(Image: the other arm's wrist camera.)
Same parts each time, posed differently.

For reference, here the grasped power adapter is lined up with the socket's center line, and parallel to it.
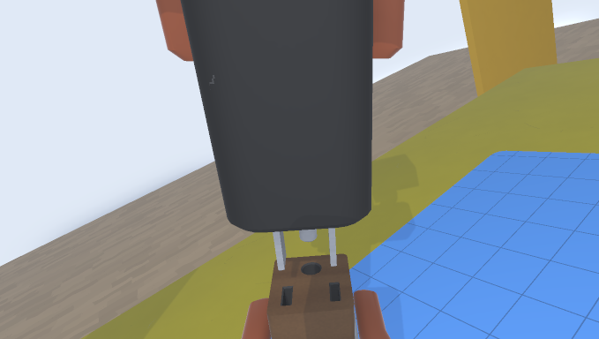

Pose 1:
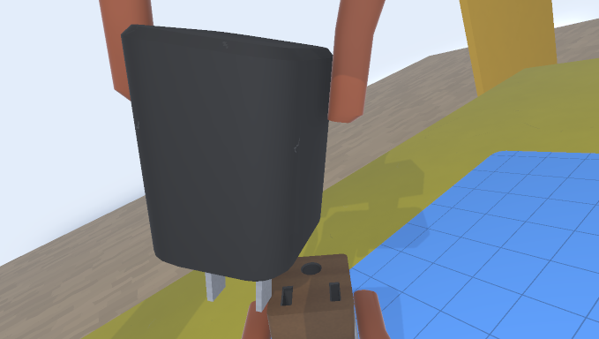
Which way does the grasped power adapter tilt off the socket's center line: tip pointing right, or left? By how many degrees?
8° left

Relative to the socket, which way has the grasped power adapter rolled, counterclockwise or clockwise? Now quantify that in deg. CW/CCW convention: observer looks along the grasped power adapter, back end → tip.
16° clockwise

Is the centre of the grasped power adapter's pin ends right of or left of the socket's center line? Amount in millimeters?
16.6 mm left
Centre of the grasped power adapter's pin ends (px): [249, 287]
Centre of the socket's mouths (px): [311, 281]

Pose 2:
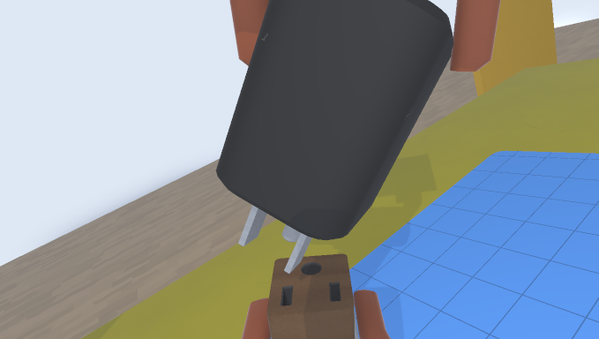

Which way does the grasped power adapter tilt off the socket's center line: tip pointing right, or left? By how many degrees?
26° left

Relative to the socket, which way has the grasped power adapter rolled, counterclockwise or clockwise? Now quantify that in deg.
24° clockwise

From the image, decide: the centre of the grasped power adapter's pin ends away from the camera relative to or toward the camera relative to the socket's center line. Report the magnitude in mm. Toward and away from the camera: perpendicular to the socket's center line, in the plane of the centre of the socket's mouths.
0.5 mm toward

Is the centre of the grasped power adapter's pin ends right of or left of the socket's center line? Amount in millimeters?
7.2 mm left
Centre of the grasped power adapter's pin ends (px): [279, 246]
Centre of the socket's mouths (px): [311, 281]

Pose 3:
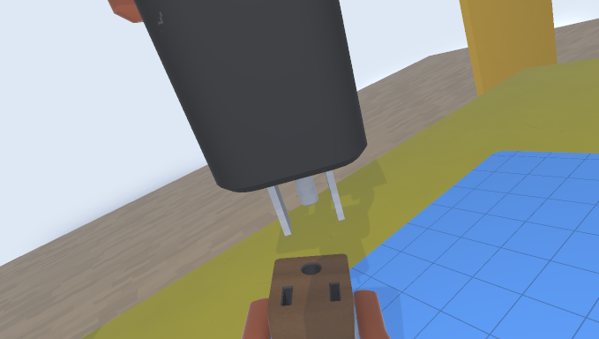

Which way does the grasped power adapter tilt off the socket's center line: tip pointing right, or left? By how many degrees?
11° right

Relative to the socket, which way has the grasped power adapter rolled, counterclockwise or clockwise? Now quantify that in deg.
5° counterclockwise

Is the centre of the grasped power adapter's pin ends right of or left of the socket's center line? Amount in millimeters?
1.9 mm right
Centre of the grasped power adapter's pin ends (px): [312, 212]
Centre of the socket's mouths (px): [311, 281]

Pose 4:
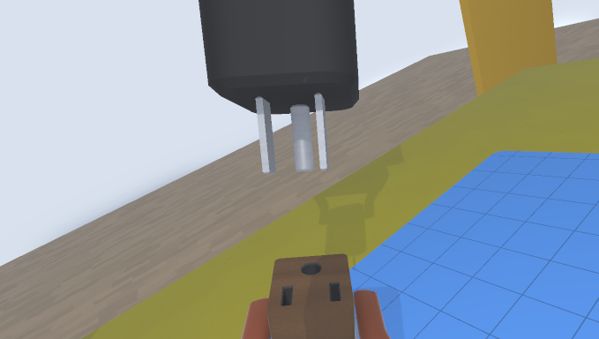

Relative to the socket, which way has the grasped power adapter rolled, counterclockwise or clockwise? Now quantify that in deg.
6° clockwise

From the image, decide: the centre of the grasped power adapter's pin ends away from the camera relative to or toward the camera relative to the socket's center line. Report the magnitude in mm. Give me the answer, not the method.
2.9 mm away
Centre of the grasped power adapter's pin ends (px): [301, 171]
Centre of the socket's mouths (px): [311, 281]

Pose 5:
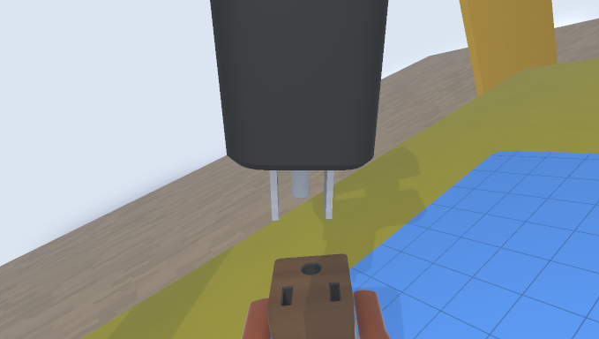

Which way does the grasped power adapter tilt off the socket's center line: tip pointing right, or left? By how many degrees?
5° left

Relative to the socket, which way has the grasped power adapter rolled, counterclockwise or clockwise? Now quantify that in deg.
4° counterclockwise

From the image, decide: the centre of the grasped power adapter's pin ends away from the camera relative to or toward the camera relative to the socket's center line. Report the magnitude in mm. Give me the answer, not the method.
4.5 mm away

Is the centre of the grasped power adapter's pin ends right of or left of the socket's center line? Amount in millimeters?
0.8 mm left
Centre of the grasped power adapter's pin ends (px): [301, 205]
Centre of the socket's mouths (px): [311, 281]

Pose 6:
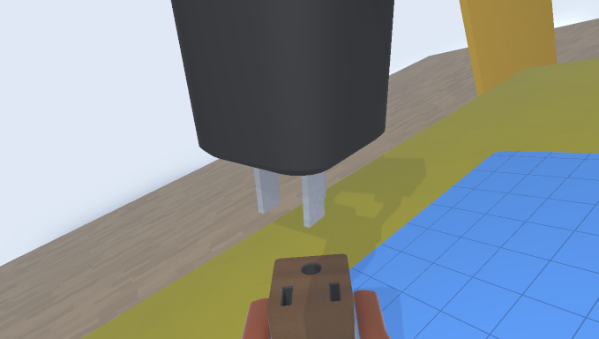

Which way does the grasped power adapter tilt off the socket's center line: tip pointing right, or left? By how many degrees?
2° left

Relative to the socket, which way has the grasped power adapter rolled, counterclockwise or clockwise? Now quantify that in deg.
33° clockwise

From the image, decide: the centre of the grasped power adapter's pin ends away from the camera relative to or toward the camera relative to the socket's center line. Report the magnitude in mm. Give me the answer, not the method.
0.1 mm toward

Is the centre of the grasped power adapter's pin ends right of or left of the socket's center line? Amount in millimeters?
0.1 mm left
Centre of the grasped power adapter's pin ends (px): [304, 206]
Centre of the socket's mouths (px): [311, 281]

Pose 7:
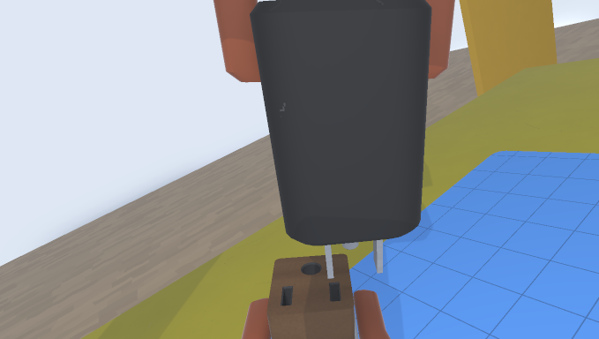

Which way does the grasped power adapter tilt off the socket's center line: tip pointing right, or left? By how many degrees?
2° right

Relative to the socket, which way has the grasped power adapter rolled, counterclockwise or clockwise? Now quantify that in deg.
0°

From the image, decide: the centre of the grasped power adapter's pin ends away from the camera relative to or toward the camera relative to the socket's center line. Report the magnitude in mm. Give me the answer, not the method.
0.9 mm away

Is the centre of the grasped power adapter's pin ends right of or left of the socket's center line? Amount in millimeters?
11.8 mm right
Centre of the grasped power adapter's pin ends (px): [352, 257]
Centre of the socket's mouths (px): [311, 281]
